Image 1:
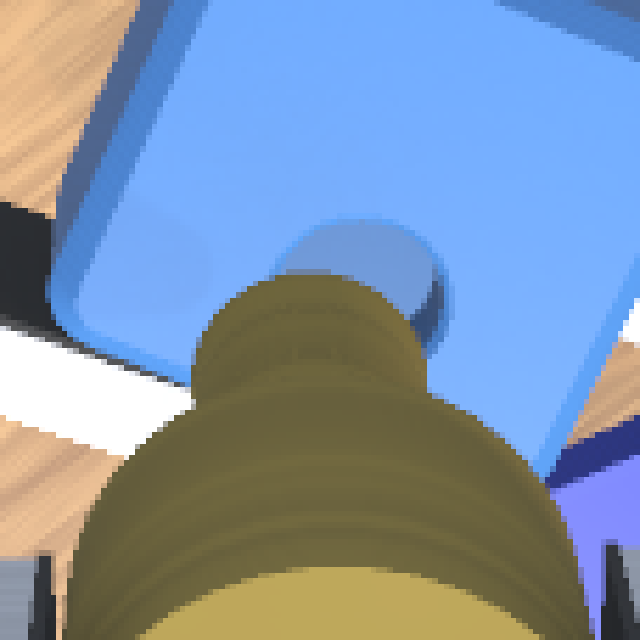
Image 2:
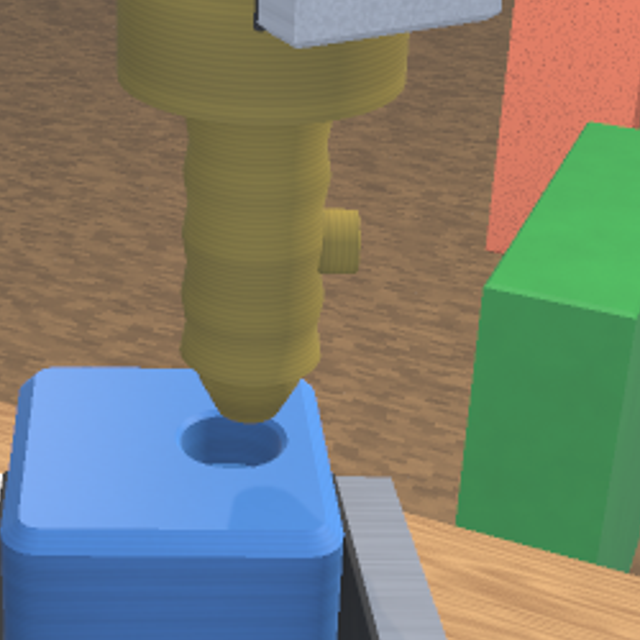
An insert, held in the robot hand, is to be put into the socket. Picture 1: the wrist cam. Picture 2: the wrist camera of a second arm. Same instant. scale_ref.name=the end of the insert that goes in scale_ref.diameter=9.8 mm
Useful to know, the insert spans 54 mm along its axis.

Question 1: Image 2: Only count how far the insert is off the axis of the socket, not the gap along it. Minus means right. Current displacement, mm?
-2 mm
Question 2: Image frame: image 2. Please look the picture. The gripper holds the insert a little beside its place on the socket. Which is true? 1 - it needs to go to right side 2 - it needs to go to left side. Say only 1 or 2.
2
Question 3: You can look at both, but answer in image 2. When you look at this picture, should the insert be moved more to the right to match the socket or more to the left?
left
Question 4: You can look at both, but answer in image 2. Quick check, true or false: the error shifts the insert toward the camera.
True
